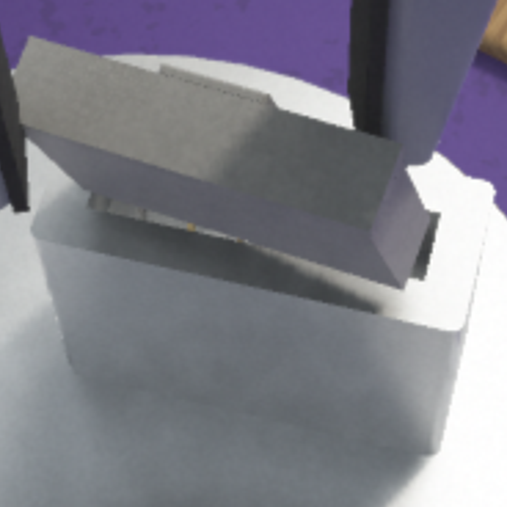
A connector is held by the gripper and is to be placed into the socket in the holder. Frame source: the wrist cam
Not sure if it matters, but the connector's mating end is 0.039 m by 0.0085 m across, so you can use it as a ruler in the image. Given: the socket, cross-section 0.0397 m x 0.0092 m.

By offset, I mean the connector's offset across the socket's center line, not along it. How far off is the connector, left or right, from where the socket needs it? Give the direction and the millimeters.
1.1 mm left

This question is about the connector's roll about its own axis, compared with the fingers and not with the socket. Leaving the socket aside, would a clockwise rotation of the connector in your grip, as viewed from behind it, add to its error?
Yes

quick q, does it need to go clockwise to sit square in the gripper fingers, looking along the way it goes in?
no

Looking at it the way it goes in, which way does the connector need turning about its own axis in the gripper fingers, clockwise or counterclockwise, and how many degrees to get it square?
28° counterclockwise

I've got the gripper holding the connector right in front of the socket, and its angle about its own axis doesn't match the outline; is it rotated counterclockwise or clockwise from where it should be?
It's rotated 8° clockwise from where it should be.

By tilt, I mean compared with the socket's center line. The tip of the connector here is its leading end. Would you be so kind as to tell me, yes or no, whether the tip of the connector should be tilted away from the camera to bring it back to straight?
No

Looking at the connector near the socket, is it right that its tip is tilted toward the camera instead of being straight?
No

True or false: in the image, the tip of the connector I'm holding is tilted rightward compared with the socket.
True

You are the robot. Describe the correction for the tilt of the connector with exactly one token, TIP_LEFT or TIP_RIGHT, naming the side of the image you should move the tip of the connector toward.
TIP_LEFT

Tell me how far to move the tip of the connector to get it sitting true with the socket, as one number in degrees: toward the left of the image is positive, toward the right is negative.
13°

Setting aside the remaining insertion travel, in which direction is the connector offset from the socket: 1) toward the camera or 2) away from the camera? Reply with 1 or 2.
1

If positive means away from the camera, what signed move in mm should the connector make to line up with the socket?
+2.8 mm
